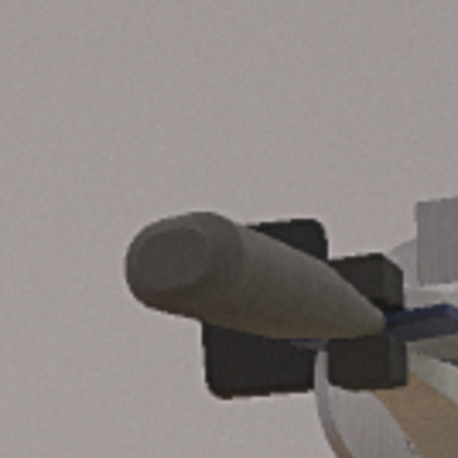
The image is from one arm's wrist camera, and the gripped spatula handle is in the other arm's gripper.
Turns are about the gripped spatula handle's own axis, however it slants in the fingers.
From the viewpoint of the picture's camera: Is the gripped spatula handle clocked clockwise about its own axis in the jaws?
No
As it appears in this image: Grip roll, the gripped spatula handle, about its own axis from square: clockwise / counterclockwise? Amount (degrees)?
4° counterclockwise
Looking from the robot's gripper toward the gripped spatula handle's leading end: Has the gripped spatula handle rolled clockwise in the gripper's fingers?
Yes
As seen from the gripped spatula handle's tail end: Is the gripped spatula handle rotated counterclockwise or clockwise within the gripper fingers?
Clockwise
